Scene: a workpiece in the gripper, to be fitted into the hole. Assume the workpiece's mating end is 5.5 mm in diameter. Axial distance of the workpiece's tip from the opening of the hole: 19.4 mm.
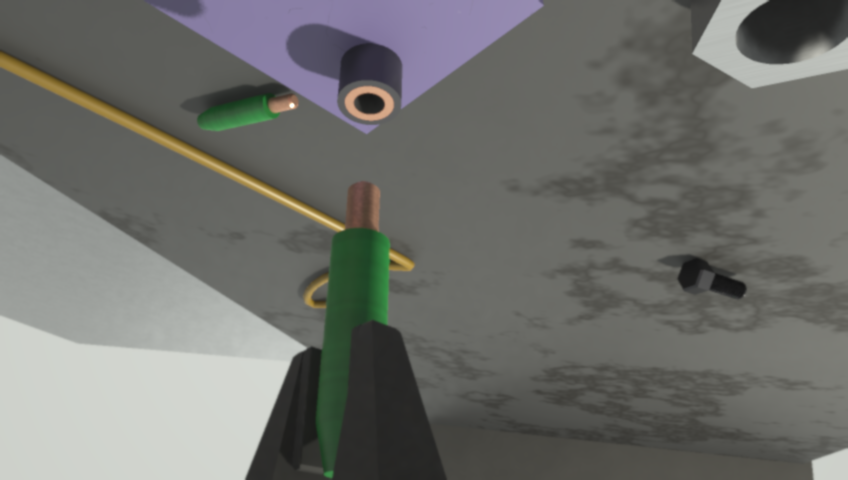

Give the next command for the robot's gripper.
It's lined up and straight, so guide it straight in.
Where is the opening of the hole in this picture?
(369, 103)
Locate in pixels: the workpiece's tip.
(364, 187)
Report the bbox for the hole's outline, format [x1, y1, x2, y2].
[353, 92, 385, 114]
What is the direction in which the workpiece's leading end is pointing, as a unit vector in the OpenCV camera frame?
[0.00, -0.86, 0.51]
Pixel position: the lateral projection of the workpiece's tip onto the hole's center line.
(364, 188)
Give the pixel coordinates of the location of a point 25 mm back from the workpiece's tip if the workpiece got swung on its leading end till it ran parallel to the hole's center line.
(356, 322)
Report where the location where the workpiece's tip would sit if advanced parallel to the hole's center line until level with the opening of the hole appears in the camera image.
(369, 103)
